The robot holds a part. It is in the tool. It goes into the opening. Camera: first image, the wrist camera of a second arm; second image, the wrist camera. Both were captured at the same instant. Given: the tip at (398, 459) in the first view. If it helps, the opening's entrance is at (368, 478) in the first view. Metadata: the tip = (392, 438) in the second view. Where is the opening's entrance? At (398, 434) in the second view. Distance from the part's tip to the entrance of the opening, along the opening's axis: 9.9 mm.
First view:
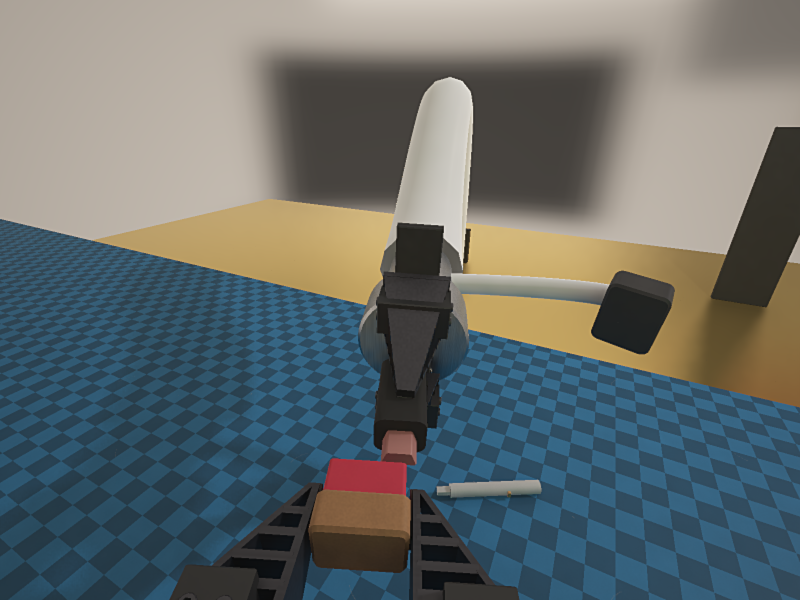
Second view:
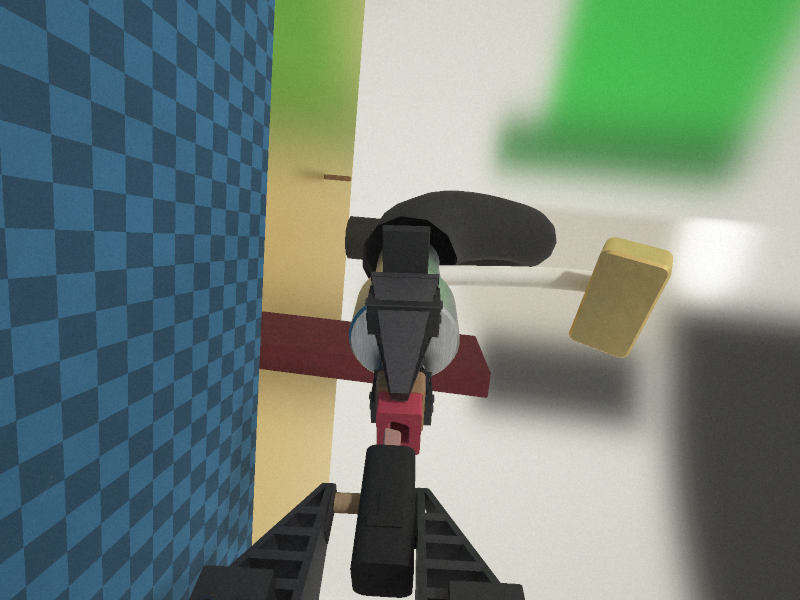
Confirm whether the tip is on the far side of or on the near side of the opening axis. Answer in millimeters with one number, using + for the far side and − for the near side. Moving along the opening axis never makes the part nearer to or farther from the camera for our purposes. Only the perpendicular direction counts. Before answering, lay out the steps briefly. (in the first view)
The first view: tip at (398, 459), opening at (368, 478)
The second view: tip at (392, 438), opening at (398, 434)
Let g be the gap along the axis, d the offset away from the first view's camera, and s the offset to the right in the first view
s ≈ 10.0 mm
In the first view it looks 7.5 mm out along the axis: 0.82 g - 0.58 d + 0.02 s = 7.5
In the second view it looks -2.1 mm across the axis (right is positive): -1.0 d - 0.07 s = -2.1
Solving: g = 9.9 mm, d = 1.4 mm
Final answer: +1.4
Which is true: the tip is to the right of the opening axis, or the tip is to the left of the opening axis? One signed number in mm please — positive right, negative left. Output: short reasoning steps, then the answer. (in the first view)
Tip at (398, 459), opening at (368, 478)
Gap along the axis ≈ 9.9 mm
Pushed straight in, it lands at (397, 483)
Its miss has a component of 29.4 px right
Scale that way ≈ 2.93 px/mm
Offset = 29.4 / 2.93 = 10.0 mm
Final answer: +10.0
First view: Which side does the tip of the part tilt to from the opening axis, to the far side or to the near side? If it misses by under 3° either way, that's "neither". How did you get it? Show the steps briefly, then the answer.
Tip at (398, 459)
30 mm back along its center line: (401, 400)
If it were straight, that would be at (401, 400)
The difference has a component of 0.0 px to the near side
At about 1.72 px/mm, that's 0.0 / 1.72 = 0.0 mm
Its rear end leans asin(0.0 / 30) = 0° that way
Final answer: neither
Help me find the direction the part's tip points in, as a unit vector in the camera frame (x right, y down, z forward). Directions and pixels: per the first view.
[-0.04, 0.49, -0.87]
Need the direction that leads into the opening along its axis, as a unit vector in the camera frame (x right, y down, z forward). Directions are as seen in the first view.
[-0.04, 0.49, -0.87]
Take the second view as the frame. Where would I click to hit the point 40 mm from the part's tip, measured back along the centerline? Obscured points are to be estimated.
(384, 554)
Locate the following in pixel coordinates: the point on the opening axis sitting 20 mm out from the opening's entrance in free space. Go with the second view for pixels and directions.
(395, 479)
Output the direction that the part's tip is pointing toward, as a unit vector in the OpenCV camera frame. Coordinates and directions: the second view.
[0.05, -0.54, 0.84]
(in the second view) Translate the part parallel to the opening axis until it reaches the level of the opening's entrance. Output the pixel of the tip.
(394, 418)
